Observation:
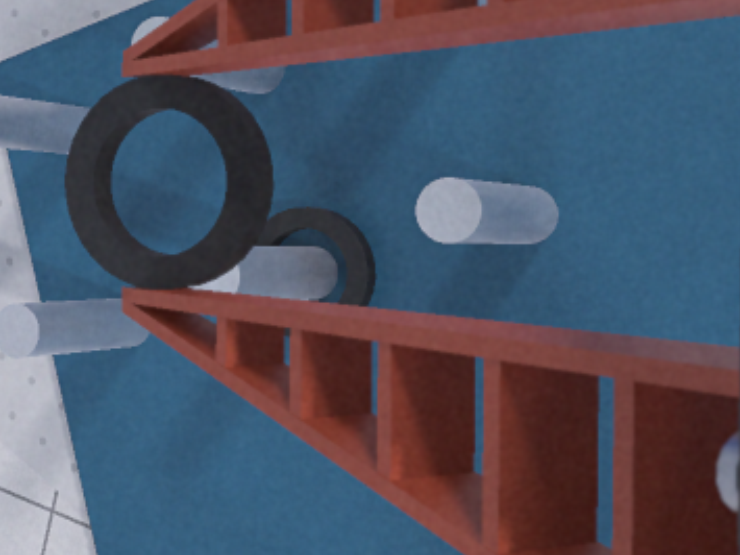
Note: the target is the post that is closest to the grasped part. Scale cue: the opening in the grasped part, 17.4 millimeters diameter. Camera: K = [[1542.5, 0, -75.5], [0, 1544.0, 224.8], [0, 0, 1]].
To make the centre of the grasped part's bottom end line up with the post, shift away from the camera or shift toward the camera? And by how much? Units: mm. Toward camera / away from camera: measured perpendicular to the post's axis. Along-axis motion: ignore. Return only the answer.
toward, 7.7 mm
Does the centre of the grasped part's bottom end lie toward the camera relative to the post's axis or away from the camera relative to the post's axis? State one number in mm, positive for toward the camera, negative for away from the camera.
-7.7
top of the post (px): [448, 210]
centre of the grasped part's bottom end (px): [174, 182]
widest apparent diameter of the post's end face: 66 px
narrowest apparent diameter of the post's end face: 65 px
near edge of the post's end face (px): [481, 212]
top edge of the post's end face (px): [450, 177]
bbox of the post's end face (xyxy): [416, 177, 481, 242]
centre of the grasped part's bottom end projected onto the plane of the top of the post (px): [400, 198]
